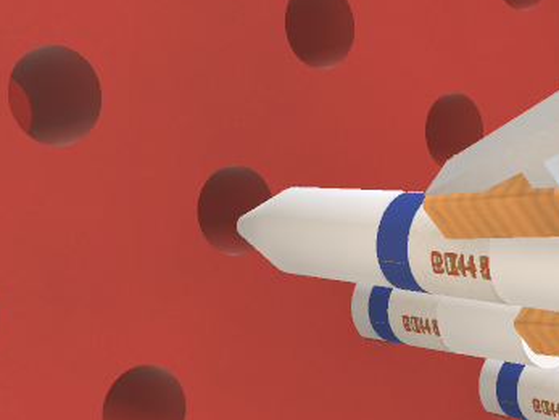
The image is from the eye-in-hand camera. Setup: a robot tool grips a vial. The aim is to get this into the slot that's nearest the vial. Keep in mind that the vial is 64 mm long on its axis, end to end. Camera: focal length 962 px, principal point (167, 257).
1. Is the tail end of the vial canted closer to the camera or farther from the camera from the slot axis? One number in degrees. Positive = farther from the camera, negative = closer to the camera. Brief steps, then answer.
Tip at (244, 225)
50 mm back along its center line: (535, 252)
If it were straight, that would be at (498, 231)
The difference has a component of 41.6 px farther from the camera
At about 6.37 px/mm, that's 41.6 / 6.37 = 6.5 mm
Its tail end leans asin(6.5 / 50) = 7° that way, so its tip points closer to the camera
Answer: 7

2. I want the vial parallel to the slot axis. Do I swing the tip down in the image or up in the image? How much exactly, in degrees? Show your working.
Tip at (244, 225)
50 mm back along its center line: (535, 252)
If it were straight, that would be at (498, 231)
The difference has a component of 20.5 px down in the image
At about 9.05 px/mm, that's 20.5 / 9.05 = 2.3 mm
Its tail end leans asin(2.3 / 50) = 3° that way, so its tip points up in the image
Answer: 3° down

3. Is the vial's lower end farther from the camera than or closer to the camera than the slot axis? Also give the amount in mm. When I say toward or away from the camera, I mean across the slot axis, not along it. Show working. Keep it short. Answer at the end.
Tip at (244, 225), slot at (236, 210)
Gap along the axis ≈ 5.3 mm
Pushed straight in, it lands at (225, 225)
Its miss has a component of 10.4 px closer to the camera
Scale that way ≈ 5.31 px/mm
Offset = 10.4 / 5.31 = 2.0 mm
Answer: 2.0 mm closer
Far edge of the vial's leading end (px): (252, 225)
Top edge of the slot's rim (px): (237, 165)
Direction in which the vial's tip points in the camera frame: [-0.59, -0.09, 0.80]
